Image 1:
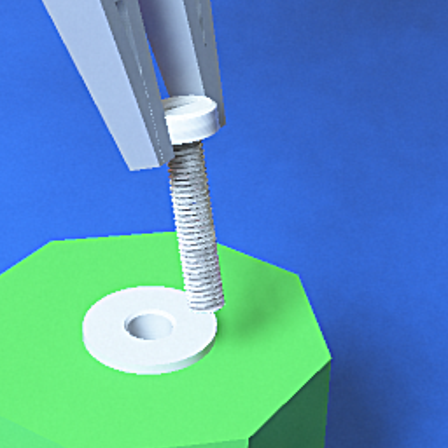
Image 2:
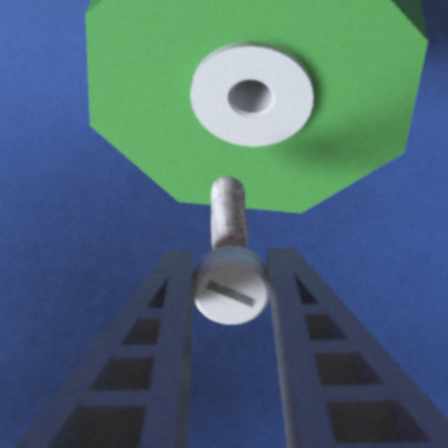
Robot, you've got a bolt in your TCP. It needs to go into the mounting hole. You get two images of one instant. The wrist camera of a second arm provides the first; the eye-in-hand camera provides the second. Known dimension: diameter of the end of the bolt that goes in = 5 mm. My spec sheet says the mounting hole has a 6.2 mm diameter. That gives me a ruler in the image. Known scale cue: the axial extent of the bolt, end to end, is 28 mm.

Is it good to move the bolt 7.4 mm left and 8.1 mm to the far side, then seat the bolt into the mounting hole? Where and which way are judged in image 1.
No. Swing the bolt's back end 9 deg right and 11 deg to the near side, pivoting on its tip. Then make that move, and push it straight in.
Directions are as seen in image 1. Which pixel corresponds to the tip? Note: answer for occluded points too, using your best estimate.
(206, 306)
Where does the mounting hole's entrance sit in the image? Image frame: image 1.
(150, 324)
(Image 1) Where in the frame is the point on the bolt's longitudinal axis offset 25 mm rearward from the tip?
(180, 124)
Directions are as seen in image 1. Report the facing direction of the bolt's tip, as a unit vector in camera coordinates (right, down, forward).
[0.10, 0.95, 0.30]
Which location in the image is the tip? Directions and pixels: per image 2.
(228, 190)
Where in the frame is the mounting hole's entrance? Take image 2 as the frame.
(251, 98)
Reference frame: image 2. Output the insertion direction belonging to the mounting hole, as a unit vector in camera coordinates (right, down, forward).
[0.11, -0.60, 0.79]
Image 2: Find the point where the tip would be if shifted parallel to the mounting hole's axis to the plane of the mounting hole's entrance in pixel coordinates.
(232, 152)
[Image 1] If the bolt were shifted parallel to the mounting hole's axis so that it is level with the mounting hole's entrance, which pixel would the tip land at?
(204, 360)
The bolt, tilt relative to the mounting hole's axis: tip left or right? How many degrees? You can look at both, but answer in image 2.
left, 4 deg
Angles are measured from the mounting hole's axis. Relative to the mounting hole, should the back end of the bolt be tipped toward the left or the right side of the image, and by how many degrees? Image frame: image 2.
Toward the left side, 4 degrees
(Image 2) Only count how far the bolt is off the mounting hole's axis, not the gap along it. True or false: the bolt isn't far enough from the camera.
False
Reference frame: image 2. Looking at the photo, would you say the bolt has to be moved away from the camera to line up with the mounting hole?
No
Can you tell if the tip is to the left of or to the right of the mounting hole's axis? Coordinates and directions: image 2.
left
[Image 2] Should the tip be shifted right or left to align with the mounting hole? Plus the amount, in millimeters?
right, 2.1 mm
